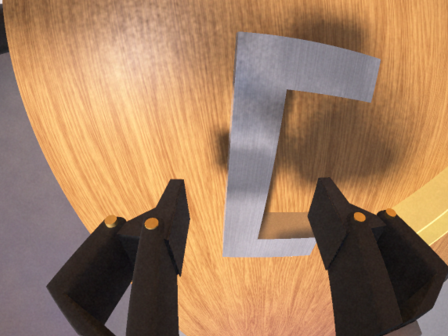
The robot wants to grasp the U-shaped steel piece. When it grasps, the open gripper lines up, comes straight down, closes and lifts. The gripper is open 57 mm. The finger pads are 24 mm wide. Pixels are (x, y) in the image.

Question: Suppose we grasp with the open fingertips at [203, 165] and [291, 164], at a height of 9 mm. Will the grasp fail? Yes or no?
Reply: No
